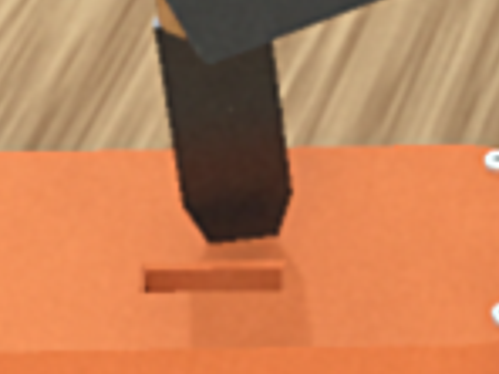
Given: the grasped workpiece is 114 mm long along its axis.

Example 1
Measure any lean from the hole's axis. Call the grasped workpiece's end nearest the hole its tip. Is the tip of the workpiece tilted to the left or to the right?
The tip is tilted to the right.

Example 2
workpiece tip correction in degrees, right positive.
-3.9

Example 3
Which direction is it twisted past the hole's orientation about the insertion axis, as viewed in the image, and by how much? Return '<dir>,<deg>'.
counterclockwise,4.6

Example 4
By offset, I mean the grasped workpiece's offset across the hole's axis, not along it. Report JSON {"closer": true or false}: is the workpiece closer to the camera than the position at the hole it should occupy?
{"closer": false}

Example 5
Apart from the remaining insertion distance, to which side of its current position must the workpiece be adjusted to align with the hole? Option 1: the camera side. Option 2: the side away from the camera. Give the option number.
1

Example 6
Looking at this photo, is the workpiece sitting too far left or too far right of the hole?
It's sitting too far right.

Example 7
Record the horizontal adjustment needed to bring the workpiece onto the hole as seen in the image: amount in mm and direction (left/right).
4.7 mm left
